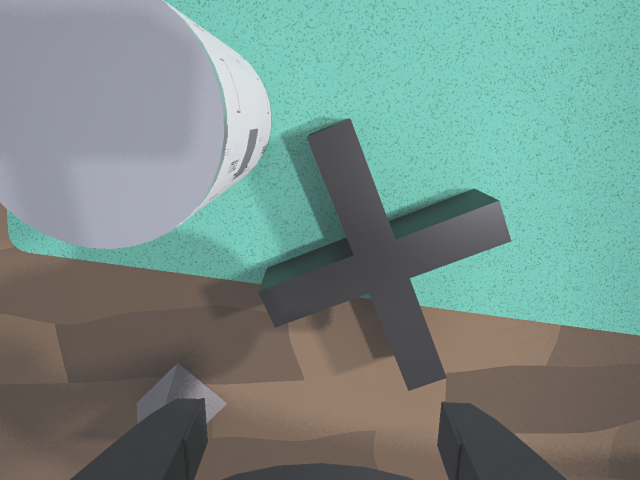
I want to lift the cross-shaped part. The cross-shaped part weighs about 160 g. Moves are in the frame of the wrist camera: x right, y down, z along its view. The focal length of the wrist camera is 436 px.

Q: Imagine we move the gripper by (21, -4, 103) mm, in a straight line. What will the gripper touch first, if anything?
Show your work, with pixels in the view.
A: Path of the gripper's tip: (322, 421) to (358, 340)
Height above the table: 108 mm to 7 mm
After 77 mm, a finger hits the cross-shaped part at (431, 340).
Answer: The cross-shaped part

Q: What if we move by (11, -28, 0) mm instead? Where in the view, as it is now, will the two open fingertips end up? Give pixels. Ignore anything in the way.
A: (239, 336) and (472, 339)

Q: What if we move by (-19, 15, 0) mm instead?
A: (150, 464) and (382, 468)

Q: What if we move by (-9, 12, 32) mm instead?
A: (204, 416) and (394, 419)

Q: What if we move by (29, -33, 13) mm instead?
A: (294, 316) and (509, 318)
